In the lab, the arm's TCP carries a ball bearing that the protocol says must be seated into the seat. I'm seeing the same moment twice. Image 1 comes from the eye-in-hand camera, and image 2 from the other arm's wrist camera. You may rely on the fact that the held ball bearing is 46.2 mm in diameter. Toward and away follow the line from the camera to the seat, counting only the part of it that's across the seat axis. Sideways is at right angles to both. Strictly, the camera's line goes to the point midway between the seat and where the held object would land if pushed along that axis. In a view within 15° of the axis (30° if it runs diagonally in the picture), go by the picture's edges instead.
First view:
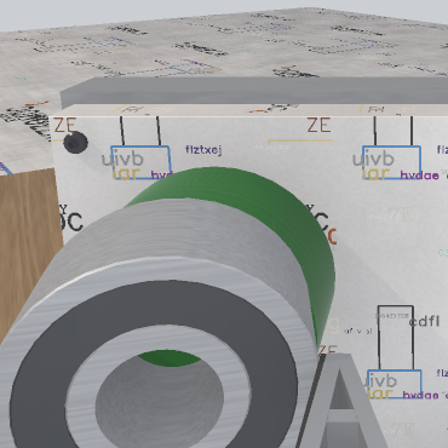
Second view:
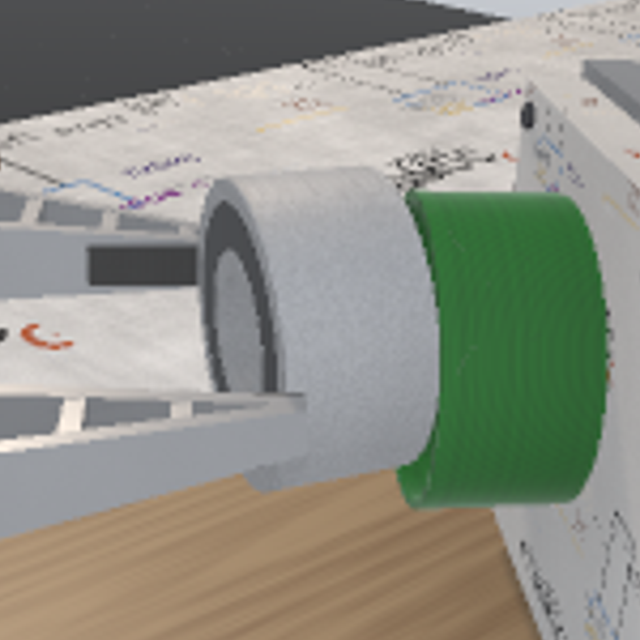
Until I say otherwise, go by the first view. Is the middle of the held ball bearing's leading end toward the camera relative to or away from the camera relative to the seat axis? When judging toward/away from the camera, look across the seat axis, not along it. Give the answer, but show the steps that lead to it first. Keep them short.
The first view: leading end at (176, 322), seat at (182, 337)
The second view: leading end at (375, 316), seat at (408, 349)
Let g be the gap along the axis, d the offset away from the first view's camera, and s the offset to the right in the first view
s ≈ -2.4 mm
In the first view it looks -1.6 mm out along the axis: 0.6 g + 0.8 d + 0.01 s = -1.6
In the second view it looks 5.0 mm out along the axis: 0.98 g + 0.16 d - 0.09 s = 5.0
Solving: g = 5.9 mm, d = -6.4 mm
So: toward

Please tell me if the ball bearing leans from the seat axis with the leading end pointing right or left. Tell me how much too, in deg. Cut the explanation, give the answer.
left, 12°
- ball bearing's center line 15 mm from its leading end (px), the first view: (166, 374)
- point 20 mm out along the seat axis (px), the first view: (137, 409)
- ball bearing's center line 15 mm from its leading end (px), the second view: (281, 329)
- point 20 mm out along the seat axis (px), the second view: (281, 350)
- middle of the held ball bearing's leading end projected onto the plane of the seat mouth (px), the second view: (413, 316)
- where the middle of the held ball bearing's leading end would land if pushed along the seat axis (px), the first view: (188, 304)

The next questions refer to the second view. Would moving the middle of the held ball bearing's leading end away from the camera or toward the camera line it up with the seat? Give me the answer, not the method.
away
